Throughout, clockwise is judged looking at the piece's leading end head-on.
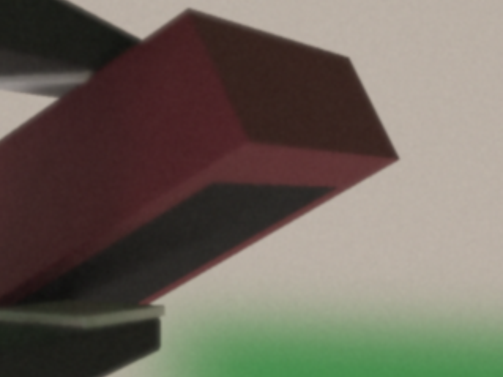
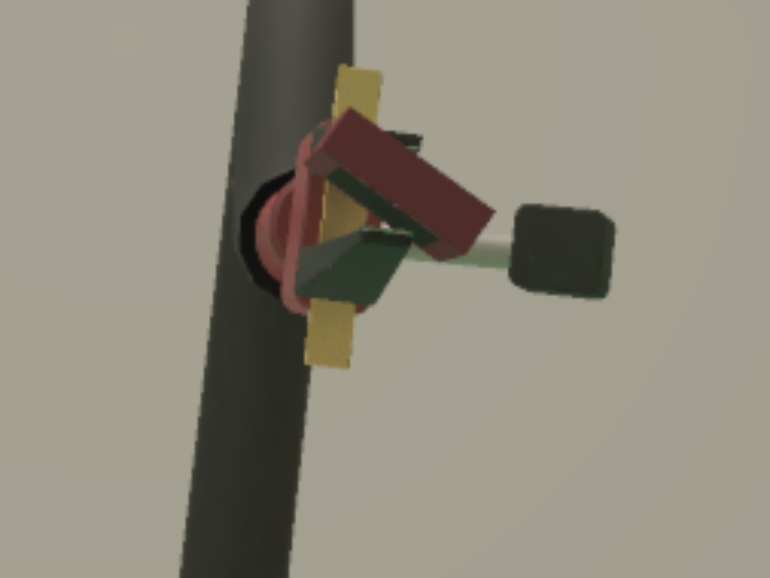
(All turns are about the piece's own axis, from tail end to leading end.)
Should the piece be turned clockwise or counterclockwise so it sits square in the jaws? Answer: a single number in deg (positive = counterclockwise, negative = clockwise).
28
